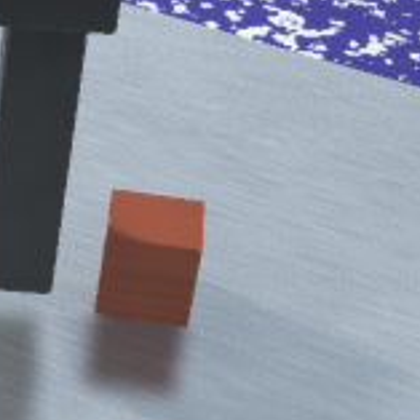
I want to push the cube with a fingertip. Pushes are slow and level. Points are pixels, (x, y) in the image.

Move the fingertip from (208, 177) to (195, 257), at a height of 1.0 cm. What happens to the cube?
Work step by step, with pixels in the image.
In the image, it goes mostly down.
The center of mass is at (149, 257). Projected to the push's height, it's at (147, 266).
The push's line passes right of the center of mass.
Pushing down, right of the center of mass, turns it clockwise.
Answer: It slides, and turns clockwise by about 45° (seen from above).
